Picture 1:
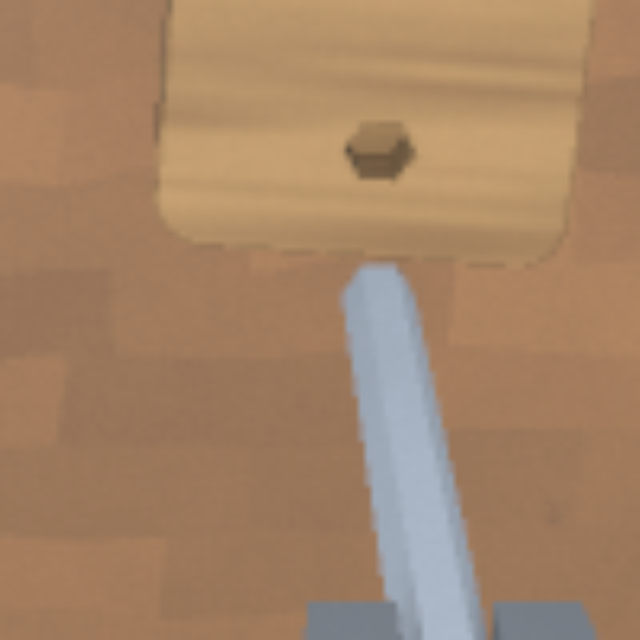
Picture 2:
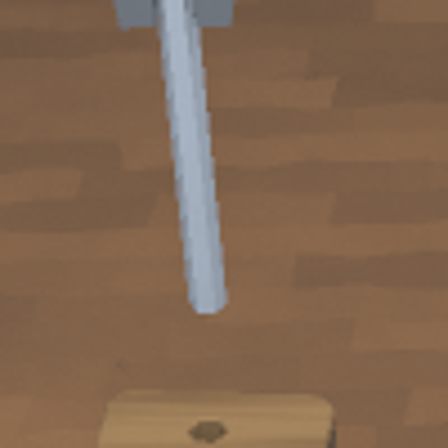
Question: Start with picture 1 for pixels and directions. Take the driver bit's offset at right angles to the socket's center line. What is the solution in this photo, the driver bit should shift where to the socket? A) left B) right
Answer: B
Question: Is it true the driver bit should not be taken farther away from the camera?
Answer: Yes
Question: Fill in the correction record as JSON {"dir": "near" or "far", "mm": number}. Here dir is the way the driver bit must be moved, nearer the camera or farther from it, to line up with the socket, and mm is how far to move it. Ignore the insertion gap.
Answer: {"dir": "near", "mm": 2.9}
